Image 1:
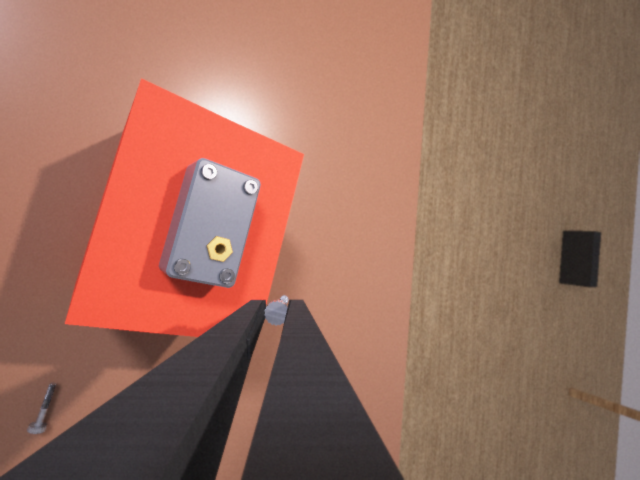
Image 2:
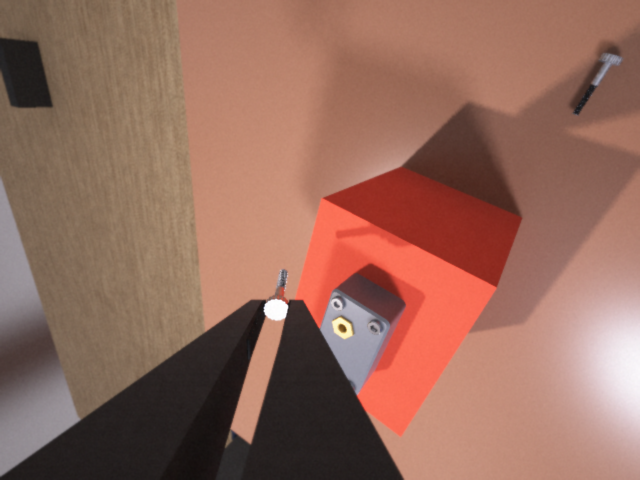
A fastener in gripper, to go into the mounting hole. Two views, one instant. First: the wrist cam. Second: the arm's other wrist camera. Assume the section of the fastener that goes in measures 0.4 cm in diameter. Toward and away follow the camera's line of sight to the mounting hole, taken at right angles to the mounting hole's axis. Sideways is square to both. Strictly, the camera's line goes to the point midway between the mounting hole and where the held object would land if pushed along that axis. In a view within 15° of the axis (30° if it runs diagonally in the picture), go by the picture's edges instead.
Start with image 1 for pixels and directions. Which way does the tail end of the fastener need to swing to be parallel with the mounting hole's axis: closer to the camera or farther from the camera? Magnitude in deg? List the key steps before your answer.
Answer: Tip at (284, 299)
20 mm back along its center line: (279, 308)
If it were straight, that would be at (306, 308)
The difference has a component of 21.2 px closer to the camera
At about 2.02 px/mm, that's 21.2 / 2.02 = 10.5 mm
Its tail end leans asin(10.5 / 20) = 32° that way, so its tip points farther from the camera
Answer: farther, 32°

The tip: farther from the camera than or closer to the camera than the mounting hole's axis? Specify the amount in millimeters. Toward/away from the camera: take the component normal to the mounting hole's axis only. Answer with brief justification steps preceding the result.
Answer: Image 1: tip at (284, 299), mounting hole at (220, 249)
Image 2: tip at (283, 272), mounting hole at (342, 328)
Let g be the gap along the axis, d the offset away from image 1's camera, and s the offset downward in image 1
s ≈ 12.7 mm
In image 1 it looks 33.7 mm out along the axis: 0.31 g + 0.94 d - 0.12 s = 33.7
In image 2 it looks 1.6 mm out along the axis: 0.71 g + 0.14 d - 0.69 s = 1.6
Solving: g = 7.7 mm, d = 34.9 mm
Answer: farther, 34.9 mm

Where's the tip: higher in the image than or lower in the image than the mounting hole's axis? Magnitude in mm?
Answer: lower, 12.7 mm
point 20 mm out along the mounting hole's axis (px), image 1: (236, 252)
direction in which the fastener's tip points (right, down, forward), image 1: [0.00, -0.01, 1.00]
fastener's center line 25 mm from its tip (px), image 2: (277, 303)
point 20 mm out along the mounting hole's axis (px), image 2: (318, 352)
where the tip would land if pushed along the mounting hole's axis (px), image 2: (293, 266)
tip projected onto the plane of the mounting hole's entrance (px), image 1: (277, 296)

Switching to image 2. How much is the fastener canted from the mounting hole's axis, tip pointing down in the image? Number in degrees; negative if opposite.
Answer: -26

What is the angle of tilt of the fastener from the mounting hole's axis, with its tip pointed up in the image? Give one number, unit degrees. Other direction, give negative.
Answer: +26
